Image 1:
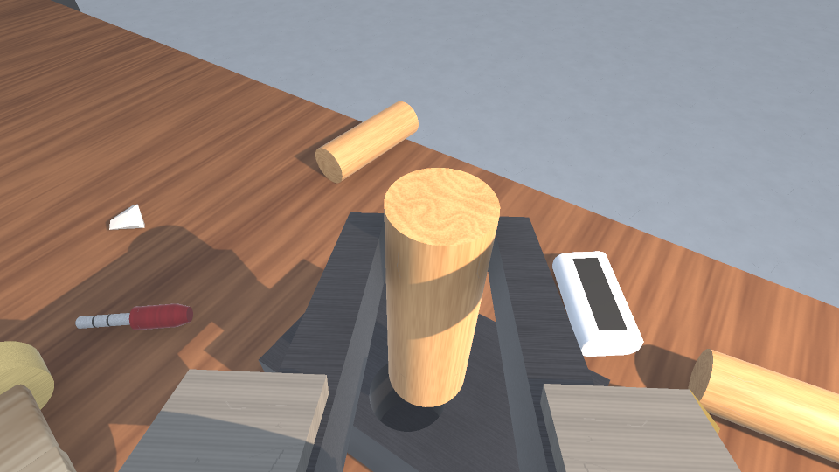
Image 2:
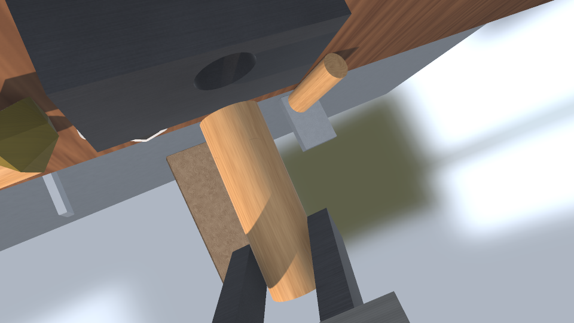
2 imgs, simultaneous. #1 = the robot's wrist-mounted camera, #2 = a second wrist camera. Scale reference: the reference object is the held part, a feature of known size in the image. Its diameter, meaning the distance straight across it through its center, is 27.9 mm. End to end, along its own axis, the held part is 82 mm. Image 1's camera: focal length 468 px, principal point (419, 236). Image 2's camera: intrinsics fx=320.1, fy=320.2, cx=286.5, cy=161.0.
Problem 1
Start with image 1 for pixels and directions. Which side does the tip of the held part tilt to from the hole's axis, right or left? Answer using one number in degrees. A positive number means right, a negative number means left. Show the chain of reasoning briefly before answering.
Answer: Tip at (426, 370)
50 mm back along its center line: (434, 285)
If it were straight, that would be at (427, 284)
The difference has a component of 7.3 px right
At about 3.46 px/mm, that's 7.3 / 3.46 = 2.1 mm
Its back end leans asin(2.1 / 50) = 2° that way, so its tip points left
So: -2

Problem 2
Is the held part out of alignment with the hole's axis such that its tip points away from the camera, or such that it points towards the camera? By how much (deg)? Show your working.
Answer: If it were straight, the held part would be seen about 28° from end-on
It's seen about 28° from end-on
Its back end leans 28 - 28 = 0°
So: 0°

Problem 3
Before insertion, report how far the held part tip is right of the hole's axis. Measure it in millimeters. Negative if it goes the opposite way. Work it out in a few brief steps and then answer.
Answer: Tip at (426, 370), hole at (408, 392)
Gap along the axis ≈ 18.1 mm
Pushed straight in, it lands at (426, 392)
Its miss has a component of 18.2 px right
Scale that way ≈ 2.54 px/mm
Offset = 18.2 / 2.54 = 7.2 mm
So: 7.2

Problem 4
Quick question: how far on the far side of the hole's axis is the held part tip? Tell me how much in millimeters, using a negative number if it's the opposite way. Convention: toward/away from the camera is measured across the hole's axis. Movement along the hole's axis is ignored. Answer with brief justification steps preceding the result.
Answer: Image 1: tip at (426, 370), hole at (408, 392)
Image 2: tip at (229, 115), hole at (225, 72)
Let g be the gap along the axis, d the offset away from image 1's camera, and s the offset to the right in image 1
s ≈ 7.2 mm
In image 1 it looks 7.3 mm out along the axis: 0.43 g + 0.9 d - 0.04 s = 7.3
In image 2 it looks 17.3 mm out along the axis: 0.92 g + 0.37 d + 0.1 s = 17.3
Solving: g = 18.1 mm, d = -0.2 mm
So: -0.2
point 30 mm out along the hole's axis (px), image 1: (406, 353)
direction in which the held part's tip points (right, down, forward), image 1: [-0.03, 0.69, 0.72]
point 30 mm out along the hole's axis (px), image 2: (254, 131)
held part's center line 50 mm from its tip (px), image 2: (273, 217)
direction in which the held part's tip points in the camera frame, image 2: [-0.40, -0.91, 0.07]
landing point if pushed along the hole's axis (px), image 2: (212, 80)

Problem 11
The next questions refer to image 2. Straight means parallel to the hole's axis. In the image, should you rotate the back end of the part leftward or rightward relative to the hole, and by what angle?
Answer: Rightward, 2°
